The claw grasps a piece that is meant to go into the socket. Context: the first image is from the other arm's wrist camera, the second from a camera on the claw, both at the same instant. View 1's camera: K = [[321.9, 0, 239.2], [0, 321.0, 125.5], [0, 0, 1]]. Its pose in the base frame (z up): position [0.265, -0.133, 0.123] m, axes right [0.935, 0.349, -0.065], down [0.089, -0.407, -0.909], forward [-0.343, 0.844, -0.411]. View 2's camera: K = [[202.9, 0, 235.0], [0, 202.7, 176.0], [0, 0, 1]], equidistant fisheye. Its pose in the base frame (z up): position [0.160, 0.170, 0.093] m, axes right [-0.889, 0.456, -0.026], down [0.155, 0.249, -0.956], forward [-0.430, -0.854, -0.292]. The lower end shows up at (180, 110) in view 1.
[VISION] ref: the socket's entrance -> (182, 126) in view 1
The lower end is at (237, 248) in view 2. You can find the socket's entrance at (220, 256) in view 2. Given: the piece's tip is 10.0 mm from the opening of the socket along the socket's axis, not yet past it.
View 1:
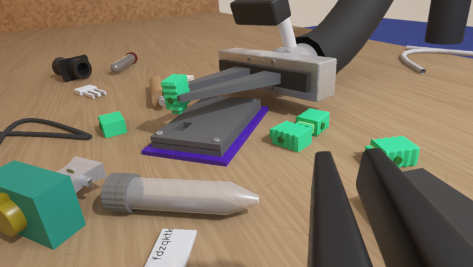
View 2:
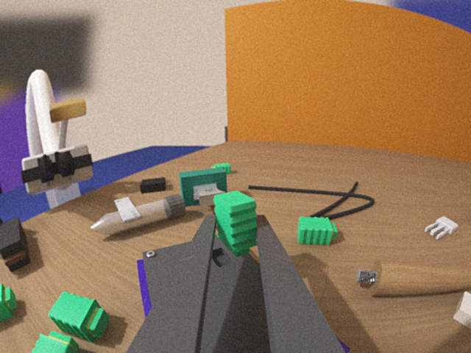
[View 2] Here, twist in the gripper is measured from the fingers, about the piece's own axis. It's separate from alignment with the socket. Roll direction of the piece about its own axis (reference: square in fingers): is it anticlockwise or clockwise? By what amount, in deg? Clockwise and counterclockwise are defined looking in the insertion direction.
anticlockwise, 27°
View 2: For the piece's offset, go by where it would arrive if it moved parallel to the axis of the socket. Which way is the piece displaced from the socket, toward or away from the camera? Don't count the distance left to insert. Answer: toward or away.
toward
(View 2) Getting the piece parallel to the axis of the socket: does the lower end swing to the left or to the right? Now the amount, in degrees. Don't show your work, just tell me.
left, 2°
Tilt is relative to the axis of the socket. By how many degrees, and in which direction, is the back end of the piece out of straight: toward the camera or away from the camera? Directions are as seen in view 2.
4°, away from the camera
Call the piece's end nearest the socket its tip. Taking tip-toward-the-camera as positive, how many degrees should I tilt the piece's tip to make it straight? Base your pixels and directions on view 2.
-4 degrees
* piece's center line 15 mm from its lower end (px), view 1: (177, 94)
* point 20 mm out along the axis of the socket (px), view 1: (179, 104)
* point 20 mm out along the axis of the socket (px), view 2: (218, 228)
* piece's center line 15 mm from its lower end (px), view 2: (235, 224)
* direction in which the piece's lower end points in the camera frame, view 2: [0.06, 0.97, 0.23]
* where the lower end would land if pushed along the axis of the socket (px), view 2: (237, 262)
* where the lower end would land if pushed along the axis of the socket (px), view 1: (181, 121)
